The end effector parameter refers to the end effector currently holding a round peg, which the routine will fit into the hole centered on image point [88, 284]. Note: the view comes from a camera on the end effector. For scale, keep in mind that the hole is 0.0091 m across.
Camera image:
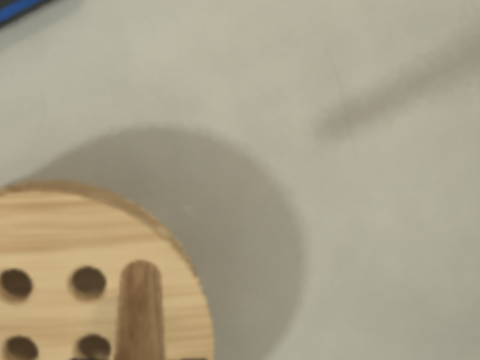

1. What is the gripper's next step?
Tilt the round peg's rear end 10° up in the image, pivoting on its tip. Move the round peg 13 mm left and 7 mm down in the image. Then guide it straight in.

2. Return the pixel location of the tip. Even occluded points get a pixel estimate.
[140, 277]

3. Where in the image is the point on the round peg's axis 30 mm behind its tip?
[139, 344]

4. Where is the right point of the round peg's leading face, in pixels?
[161, 277]

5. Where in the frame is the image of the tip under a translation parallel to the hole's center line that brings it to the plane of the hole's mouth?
[140, 256]
